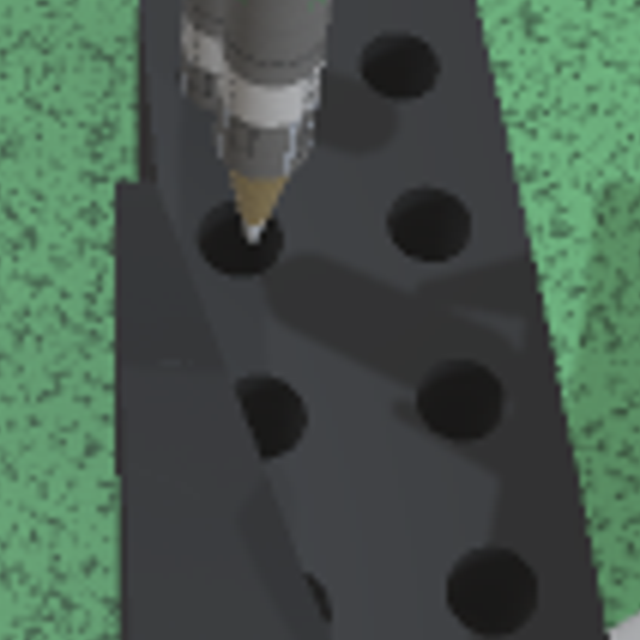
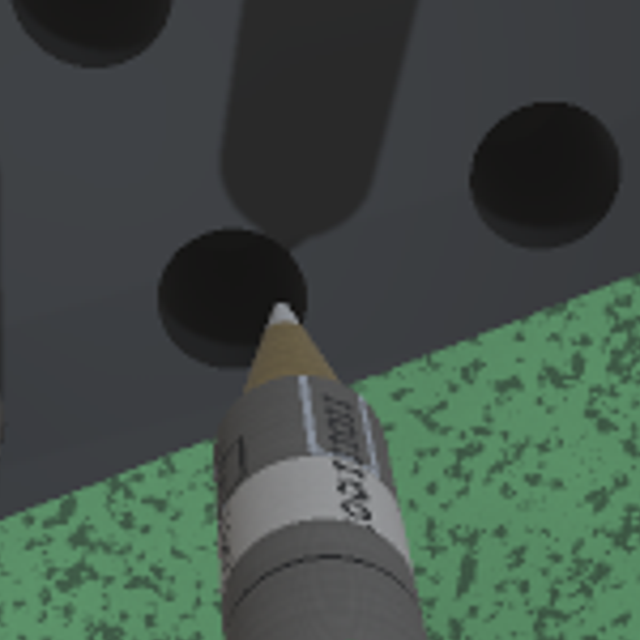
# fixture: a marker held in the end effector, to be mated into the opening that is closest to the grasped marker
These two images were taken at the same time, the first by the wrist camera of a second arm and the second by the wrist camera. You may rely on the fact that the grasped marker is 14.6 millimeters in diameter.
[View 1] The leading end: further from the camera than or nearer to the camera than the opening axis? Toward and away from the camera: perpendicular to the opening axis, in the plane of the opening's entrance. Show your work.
View 1: leading end at (251, 237), opening at (240, 238)
View 2: leading end at (280, 310), opening at (232, 300)
Let g be the gap along the axis, d the offset away from view 1's camera, and s the offset to the right in view 1
s ≈ 1.9 mm
In view 1 it looks 0.3 mm out along the axis: 0.49 g + 0.87 d - 0.01 s = 0.3
In view 2 it looks 4.6 mm across the axis (right is positive): -0.99 d - 0.1 s = 4.6
Solving: g = 9.2 mm, d = -4.8 mm
So: nearer
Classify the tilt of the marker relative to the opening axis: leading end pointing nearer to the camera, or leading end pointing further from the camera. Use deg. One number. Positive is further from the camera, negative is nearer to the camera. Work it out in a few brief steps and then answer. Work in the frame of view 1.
If it were straight, the marker would be seen about 30° from end-on
It's seen about 29° from end-on
Its rear end leans 30 - 29 = 1° nearer to the camera, so its leading end points further from the camera
So: 1
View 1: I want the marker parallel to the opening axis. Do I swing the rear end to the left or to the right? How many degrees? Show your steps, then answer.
Leading end at (251, 237)
50 mm back along its center line: (270, 65)
If it were straight, that would be at (274, 65)
The difference has a component of 4.0 px to the left
At about 6.94 px/mm, that's 4.0 / 6.94 = 0.6 mm
Its rear end leans asin(0.6 / 50) = 1° that way, so its leading end points to the right
So: right, 1°
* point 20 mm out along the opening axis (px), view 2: (238, 383)
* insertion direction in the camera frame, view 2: [-0.09, -0.52, 0.85]
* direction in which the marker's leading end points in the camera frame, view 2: [-0.09, -0.53, 0.84]
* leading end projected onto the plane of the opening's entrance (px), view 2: (276, 274)
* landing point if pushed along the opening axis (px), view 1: (248, 264)
